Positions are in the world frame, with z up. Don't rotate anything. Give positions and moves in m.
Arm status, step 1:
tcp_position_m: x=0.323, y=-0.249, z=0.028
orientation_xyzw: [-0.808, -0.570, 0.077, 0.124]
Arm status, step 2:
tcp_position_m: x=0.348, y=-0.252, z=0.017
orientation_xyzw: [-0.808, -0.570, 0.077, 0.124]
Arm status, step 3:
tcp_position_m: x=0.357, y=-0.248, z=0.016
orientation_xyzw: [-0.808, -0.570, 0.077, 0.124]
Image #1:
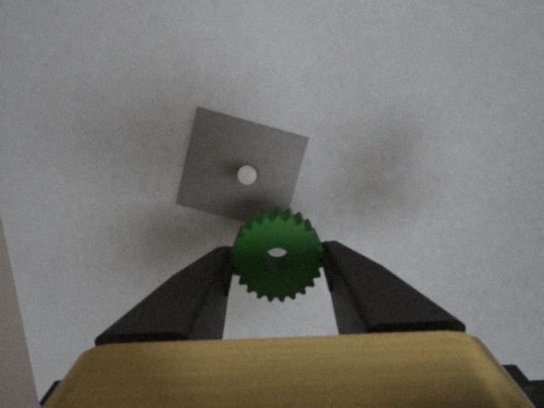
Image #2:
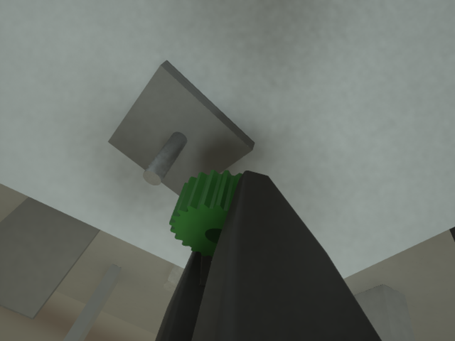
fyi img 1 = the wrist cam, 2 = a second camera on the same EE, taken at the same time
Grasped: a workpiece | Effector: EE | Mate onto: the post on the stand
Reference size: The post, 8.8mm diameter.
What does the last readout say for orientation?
[-0.808, -0.570, 0.077, 0.124]
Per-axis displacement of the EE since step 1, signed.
x=0.034, y=0.001, z=-0.012
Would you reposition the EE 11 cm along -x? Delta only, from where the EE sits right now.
x=-0.110, y=0.000, z=0.000
